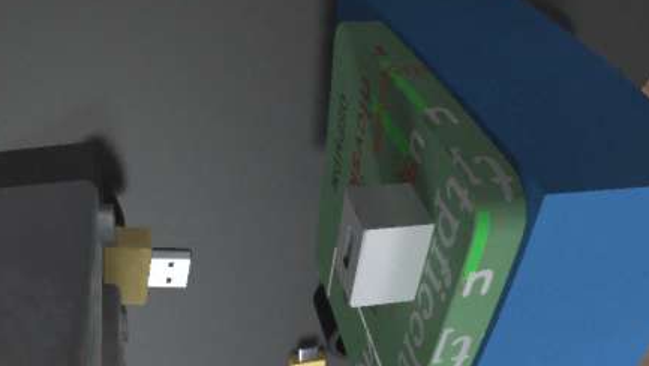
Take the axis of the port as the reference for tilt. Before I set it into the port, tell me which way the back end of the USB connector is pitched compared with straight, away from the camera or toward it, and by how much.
Toward the camera by 6°
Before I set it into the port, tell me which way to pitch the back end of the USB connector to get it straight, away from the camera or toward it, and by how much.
Away from the camera by 6°
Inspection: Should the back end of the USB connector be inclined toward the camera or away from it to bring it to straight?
The back end should be inclined 6° away from the camera.
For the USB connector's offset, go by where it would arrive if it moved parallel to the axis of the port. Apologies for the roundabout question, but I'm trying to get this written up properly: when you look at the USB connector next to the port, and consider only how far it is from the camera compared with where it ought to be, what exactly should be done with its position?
Move it closer to the camera
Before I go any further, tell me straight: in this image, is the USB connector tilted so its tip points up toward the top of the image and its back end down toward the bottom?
No
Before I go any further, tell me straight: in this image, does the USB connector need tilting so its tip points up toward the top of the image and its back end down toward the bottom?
Yes
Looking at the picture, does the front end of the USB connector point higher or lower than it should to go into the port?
lower
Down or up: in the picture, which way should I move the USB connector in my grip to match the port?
up
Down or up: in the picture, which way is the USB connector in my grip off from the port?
down
